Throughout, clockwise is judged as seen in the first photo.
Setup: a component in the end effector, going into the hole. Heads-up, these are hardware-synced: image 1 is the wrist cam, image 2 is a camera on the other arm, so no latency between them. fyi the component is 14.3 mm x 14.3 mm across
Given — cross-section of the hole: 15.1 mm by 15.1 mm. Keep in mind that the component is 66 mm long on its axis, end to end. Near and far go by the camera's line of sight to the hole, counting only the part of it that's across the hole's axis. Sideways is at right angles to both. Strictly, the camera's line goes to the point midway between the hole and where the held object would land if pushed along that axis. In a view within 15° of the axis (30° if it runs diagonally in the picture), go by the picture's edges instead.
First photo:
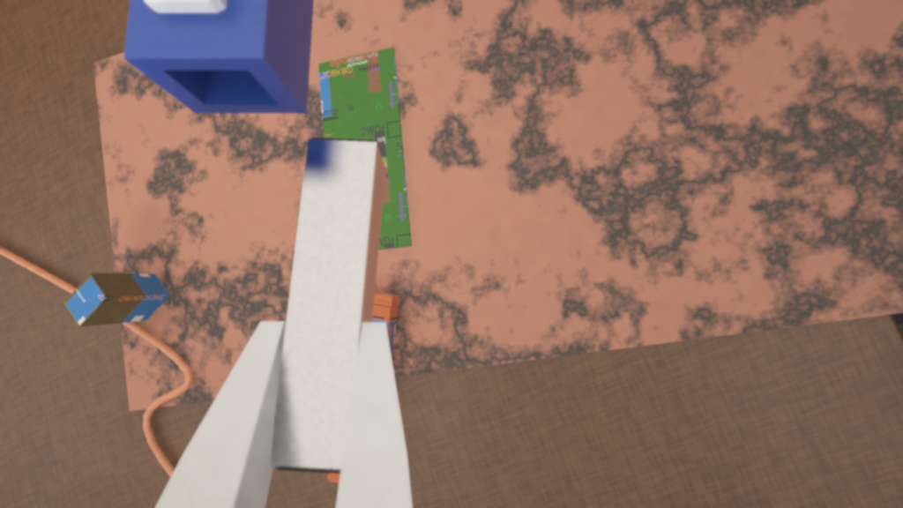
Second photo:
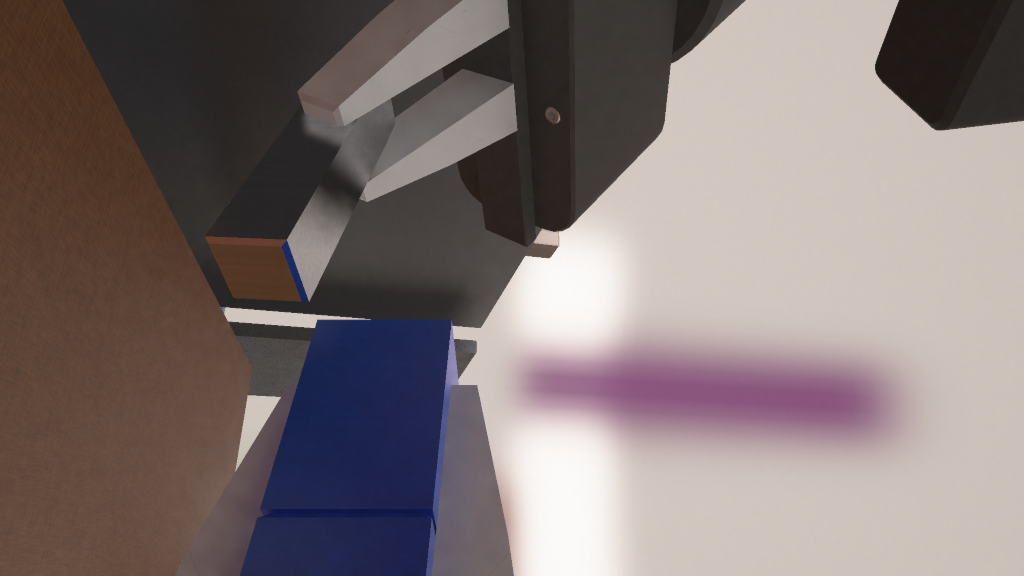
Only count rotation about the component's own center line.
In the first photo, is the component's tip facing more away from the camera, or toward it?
Away
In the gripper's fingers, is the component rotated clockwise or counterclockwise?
Counterclockwise
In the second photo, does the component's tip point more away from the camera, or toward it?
Toward
